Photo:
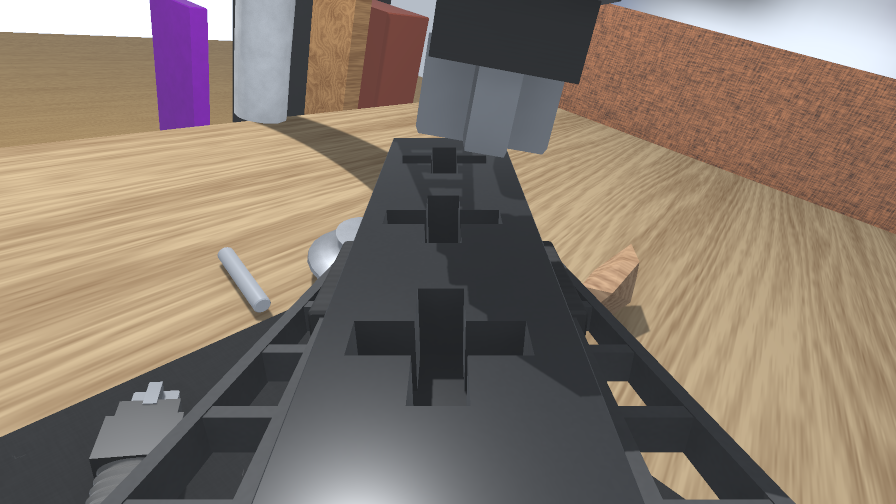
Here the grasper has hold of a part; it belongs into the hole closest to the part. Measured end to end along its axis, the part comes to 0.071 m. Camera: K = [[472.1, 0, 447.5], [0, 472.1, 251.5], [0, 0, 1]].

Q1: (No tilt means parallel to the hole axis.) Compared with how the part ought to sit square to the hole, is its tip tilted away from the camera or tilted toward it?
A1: Toward it
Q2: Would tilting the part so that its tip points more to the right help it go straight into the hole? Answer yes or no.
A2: yes
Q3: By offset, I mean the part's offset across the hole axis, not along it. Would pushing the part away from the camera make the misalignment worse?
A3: No
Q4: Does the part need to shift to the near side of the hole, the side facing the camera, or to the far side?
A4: far
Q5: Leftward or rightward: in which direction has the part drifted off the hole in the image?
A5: Rightward
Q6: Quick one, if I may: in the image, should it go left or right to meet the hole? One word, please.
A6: left
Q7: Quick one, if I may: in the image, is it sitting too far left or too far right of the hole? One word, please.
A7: right
